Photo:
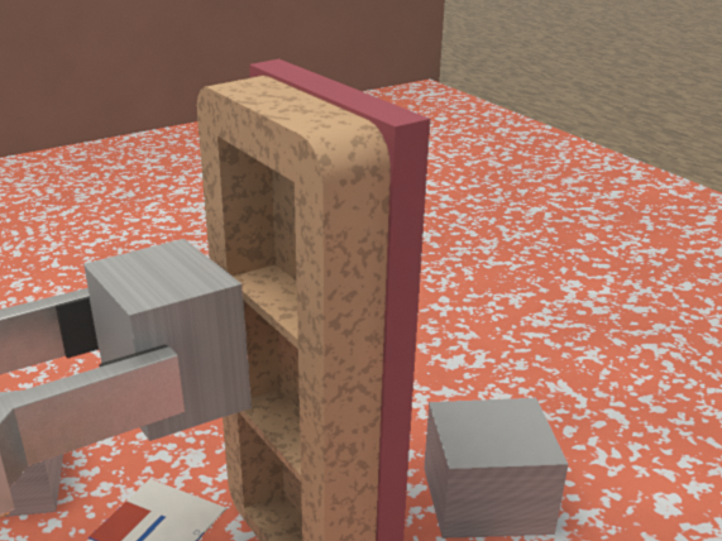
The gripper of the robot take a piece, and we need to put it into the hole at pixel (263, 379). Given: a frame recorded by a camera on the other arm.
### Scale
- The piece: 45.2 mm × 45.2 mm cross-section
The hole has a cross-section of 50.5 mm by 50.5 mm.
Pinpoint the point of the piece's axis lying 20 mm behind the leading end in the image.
[163, 337]

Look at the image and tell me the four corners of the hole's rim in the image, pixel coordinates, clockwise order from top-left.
[228, 286], [298, 349], [301, 475], [236, 403]

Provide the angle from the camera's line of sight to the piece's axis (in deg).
70.2

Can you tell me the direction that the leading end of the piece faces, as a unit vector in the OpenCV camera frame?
[0.90, -0.29, 0.33]

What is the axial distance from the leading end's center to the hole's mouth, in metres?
0.0113

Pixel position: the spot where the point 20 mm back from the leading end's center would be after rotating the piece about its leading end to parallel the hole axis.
[163, 337]

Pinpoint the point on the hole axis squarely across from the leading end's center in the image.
[234, 388]

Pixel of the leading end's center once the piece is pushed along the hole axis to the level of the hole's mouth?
[247, 312]

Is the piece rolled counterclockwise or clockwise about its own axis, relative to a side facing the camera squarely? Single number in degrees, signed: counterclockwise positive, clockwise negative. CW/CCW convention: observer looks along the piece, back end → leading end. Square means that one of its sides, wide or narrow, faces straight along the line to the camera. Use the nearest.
-28.8

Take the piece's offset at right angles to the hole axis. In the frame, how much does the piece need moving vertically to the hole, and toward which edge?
23.6 mm, toward the bottom edge

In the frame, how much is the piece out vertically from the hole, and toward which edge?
23.6 mm, toward the top edge
